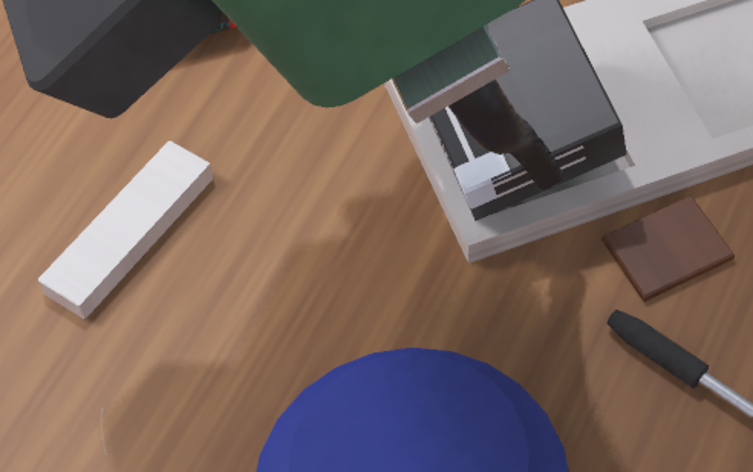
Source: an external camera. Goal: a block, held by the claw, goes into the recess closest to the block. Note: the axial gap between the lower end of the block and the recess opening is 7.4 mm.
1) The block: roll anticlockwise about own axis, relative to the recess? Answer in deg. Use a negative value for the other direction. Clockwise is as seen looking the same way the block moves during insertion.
-0.4
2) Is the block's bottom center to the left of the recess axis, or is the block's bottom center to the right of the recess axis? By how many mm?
1.8 mm left
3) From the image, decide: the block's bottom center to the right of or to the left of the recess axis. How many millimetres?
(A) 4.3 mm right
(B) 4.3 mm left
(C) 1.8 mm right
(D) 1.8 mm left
D
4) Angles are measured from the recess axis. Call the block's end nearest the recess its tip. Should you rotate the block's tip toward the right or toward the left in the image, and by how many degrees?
Toward the left, 7.2°
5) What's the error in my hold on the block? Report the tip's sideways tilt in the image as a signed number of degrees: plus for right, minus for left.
7.2°
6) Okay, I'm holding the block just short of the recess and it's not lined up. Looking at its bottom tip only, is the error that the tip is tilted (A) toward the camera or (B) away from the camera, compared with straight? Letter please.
B
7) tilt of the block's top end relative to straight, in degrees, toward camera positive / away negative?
+11.3°
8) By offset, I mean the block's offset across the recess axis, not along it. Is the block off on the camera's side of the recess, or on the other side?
the camera's side
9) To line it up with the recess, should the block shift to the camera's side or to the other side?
the other side
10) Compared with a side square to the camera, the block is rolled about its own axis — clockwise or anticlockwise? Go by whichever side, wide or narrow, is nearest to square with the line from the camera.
Anticlockwise
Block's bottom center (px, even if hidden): (519, 121)
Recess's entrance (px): (525, 128)
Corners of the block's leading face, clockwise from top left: (419, 89), (559, 28), (623, 154), (477, 218)
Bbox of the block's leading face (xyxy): [419, 28, 623, 218]
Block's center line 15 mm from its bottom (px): (513, 98)
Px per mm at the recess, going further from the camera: 2.8
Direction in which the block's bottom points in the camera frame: [0.13, 0.41, 0.90]
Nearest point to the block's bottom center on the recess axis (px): (525, 113)
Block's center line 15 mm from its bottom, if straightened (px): (520, 89)
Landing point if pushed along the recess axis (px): (519, 136)
